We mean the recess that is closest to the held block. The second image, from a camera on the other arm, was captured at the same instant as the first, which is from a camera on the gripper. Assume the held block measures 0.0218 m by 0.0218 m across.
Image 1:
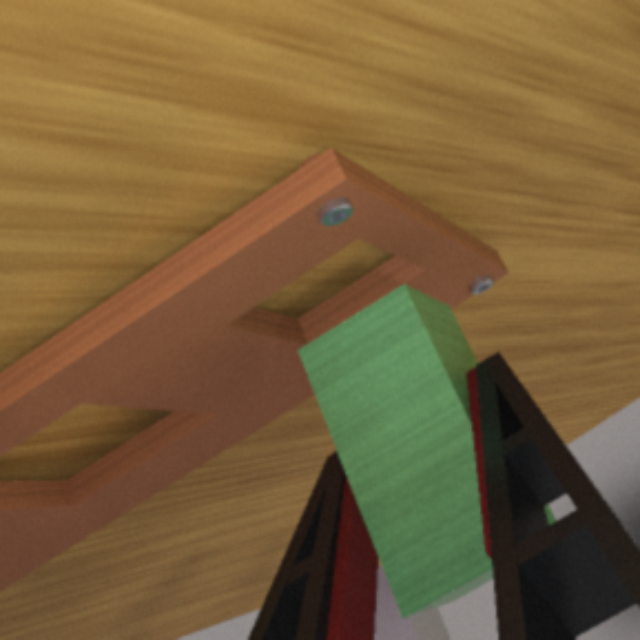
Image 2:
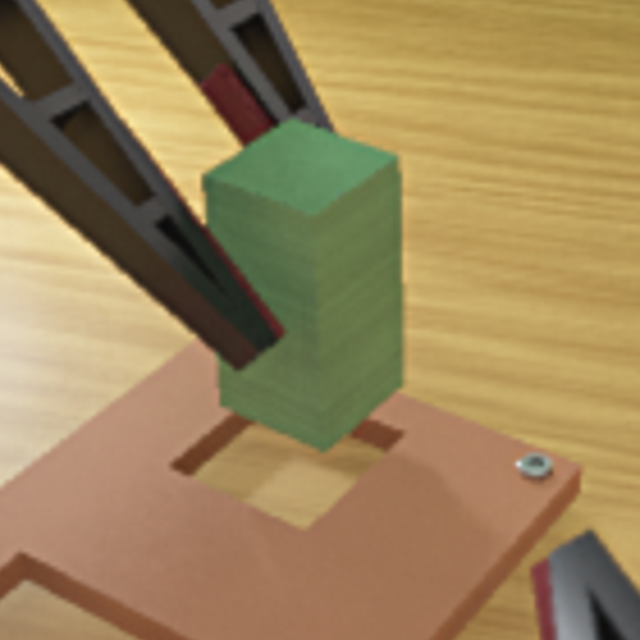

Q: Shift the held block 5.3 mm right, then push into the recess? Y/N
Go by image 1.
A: No. That move goes the wrong way. Move the held block 5.3 mm left. Then slide it straight in.
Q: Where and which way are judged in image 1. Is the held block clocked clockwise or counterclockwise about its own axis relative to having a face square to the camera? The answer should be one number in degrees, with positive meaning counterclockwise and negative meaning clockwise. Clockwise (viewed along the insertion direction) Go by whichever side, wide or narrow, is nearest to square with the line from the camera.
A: 18
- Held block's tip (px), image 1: [377, 326]
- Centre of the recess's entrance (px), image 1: [331, 296]
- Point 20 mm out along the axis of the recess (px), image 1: [374, 397]
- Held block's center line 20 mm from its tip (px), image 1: [424, 432]
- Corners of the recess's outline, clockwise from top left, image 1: [225, 326], [359, 238], [425, 269], [308, 344]
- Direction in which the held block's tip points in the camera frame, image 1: [-0.42, -0.76, 0.49]
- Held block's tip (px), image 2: [313, 395]
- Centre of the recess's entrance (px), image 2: [288, 449]
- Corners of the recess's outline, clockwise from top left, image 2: [166, 466], [273, 378], [407, 433], [305, 530]
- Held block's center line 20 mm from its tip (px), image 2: [308, 293]
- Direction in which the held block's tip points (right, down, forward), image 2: [0.02, 0.89, 0.45]
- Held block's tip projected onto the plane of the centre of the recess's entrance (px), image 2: [315, 437]
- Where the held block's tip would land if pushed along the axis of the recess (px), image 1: [358, 284]
